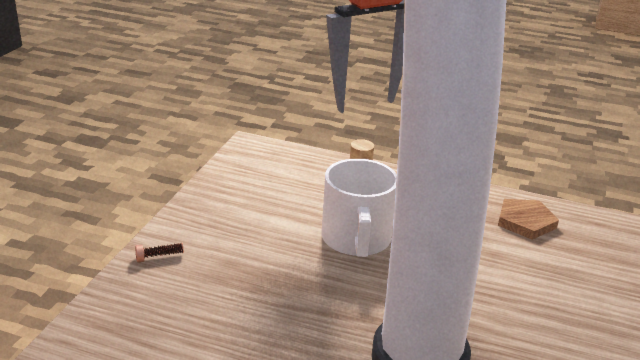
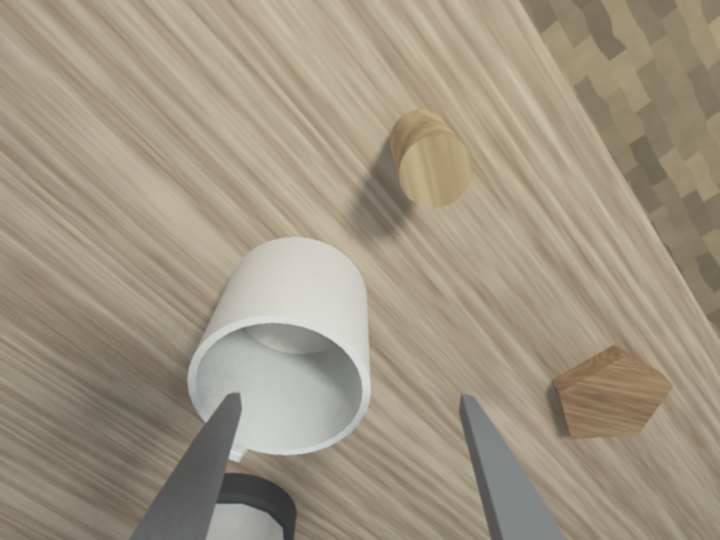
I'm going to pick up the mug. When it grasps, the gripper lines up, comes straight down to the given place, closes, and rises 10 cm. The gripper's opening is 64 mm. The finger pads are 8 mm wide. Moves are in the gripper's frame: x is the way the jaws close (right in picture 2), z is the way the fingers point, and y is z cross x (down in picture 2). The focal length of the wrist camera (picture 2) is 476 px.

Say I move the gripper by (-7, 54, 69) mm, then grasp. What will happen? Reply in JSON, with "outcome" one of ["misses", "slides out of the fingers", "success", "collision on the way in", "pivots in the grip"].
{"outcome": "success"}

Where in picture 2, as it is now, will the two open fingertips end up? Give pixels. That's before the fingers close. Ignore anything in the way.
(269, 381) and (404, 382)

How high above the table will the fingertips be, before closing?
66 mm
